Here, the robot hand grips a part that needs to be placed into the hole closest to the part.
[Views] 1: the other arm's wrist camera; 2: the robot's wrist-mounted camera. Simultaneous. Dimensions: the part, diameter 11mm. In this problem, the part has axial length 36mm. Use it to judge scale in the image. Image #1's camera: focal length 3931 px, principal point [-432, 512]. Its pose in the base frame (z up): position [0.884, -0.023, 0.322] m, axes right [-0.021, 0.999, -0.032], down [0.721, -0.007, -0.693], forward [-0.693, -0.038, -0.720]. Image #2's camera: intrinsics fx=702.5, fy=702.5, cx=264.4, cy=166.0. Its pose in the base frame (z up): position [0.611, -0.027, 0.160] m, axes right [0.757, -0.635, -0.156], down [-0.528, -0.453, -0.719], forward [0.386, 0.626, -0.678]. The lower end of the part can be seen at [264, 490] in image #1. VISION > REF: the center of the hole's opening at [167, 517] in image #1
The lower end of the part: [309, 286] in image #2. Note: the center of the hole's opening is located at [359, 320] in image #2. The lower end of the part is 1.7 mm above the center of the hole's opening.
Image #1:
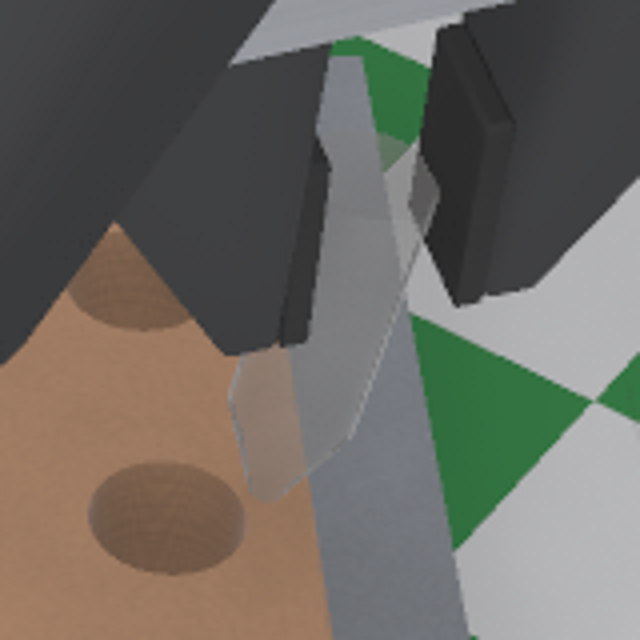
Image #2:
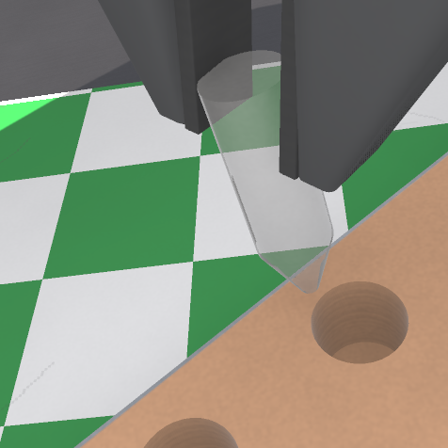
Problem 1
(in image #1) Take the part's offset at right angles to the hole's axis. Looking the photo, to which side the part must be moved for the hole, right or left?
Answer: Left
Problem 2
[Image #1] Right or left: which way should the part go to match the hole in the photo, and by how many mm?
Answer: Left, 8 mm
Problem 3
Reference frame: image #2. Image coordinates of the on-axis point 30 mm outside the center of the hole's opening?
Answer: [341, 167]
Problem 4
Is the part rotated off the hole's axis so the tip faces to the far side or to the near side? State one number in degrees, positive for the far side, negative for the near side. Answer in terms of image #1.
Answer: -2.0
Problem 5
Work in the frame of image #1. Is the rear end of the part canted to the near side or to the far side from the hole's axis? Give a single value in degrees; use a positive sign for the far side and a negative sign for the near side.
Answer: 2.0
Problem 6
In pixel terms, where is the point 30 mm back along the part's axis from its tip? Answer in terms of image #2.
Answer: [256, 118]
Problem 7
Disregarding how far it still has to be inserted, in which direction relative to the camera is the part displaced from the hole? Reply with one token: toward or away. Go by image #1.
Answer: away
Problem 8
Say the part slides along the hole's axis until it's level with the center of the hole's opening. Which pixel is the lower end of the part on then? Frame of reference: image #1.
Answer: [262, 504]
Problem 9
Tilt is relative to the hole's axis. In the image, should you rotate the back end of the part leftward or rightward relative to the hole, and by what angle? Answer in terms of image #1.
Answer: Leftward, 8.1°
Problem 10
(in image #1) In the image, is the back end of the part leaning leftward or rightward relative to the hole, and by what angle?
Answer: Rightward, 8.1°
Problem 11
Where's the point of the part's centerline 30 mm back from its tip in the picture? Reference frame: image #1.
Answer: [353, 232]
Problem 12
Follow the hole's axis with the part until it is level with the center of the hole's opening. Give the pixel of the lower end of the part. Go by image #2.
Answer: [311, 293]
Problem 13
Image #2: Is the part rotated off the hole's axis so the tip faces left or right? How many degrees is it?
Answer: Right, 5.4°
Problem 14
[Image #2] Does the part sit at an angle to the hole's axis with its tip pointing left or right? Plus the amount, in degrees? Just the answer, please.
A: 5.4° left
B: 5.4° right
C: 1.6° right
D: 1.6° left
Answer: B
